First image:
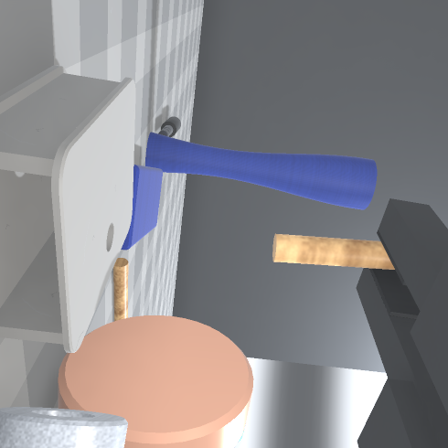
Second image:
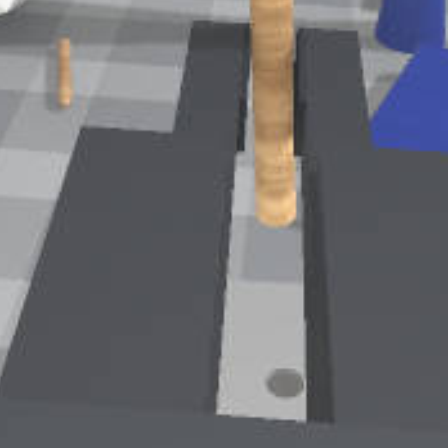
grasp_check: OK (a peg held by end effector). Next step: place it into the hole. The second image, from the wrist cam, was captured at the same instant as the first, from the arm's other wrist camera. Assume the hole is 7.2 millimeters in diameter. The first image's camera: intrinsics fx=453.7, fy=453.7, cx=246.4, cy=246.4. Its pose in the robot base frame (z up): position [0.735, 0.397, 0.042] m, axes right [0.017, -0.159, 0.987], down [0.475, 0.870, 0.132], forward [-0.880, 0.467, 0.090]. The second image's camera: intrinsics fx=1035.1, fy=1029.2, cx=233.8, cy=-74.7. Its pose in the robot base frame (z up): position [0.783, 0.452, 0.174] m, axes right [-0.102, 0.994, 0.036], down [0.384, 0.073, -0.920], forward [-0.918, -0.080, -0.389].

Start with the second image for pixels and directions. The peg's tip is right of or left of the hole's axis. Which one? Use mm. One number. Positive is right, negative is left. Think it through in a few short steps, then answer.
Tip at (275,213), hole at (284,382)
Gap along the axis ≈ 39.8 mm
Pushed straight in, it lands at (264,385)
Its miss has a component of 19.8 px left
Scale that way ≈ 5.34 px/mm
Offset = 19.8 / 5.34 = 3.7 mm
Answer: -3.7
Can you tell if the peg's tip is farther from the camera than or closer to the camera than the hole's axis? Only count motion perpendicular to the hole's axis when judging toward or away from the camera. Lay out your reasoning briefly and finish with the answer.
The second image: tip at (275,213), hole at (284,382)
The first image: tip at (274,247), hole at (110,237)
Let g be the gap along the axis, d the offset away from the second image's camera, and s the offset to the right in the second image
s ≈ -3.7 mm
In the second image it looks 26.6 mm out along the axis: 0.69 g + 0.73 d + 0.01 s = 26.6
In the first image it looks 38.4 mm out along the axis: 0.98 g + 0.17 d + 0.1 s = 38.4
Solving: g = 39.7 mm, d = -1.1 mm
Answer: Closer
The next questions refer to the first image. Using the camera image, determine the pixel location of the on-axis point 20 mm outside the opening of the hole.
(192,248)
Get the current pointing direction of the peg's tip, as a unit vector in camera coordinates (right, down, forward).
[-1.00, -0.07, -0.06]
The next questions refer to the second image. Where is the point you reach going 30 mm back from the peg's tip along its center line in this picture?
(272,62)
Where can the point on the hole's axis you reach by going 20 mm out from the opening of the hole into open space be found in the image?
(290,300)
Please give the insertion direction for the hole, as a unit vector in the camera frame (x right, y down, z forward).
[-0.04, 0.92, 0.39]
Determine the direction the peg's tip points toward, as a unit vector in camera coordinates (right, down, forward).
[0.03, 0.93, 0.38]
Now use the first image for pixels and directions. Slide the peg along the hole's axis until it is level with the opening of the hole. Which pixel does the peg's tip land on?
(109,225)
